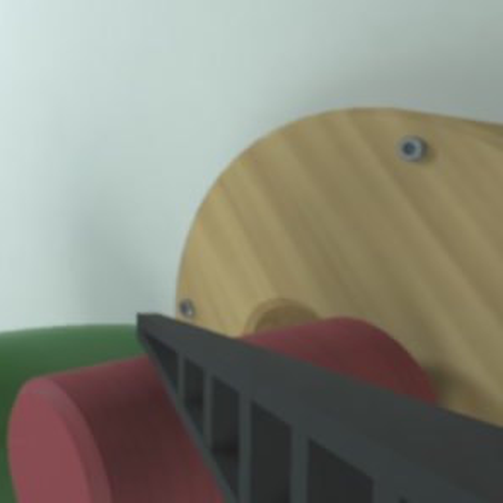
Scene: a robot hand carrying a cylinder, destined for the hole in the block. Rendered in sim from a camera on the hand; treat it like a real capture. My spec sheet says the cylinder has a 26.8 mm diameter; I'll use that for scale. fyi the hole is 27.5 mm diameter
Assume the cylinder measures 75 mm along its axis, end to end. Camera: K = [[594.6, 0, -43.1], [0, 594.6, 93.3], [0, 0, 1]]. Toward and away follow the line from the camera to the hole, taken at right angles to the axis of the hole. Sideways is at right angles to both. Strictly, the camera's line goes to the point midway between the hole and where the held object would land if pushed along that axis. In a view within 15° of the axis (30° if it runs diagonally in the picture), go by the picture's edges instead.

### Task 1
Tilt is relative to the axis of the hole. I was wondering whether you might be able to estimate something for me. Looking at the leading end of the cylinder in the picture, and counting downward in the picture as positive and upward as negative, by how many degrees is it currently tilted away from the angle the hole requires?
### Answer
-7°

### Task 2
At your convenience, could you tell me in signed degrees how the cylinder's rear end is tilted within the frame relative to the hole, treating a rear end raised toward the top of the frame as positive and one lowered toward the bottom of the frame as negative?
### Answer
-7°

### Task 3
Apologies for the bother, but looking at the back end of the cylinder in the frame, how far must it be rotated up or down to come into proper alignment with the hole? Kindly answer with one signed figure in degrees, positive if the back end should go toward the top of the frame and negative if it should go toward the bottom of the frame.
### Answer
+7°

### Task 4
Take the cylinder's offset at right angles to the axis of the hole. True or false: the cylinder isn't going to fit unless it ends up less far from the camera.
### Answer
False

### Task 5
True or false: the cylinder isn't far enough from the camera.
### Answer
True

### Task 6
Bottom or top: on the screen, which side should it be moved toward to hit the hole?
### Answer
top

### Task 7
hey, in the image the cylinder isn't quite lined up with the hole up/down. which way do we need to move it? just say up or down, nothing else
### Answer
up
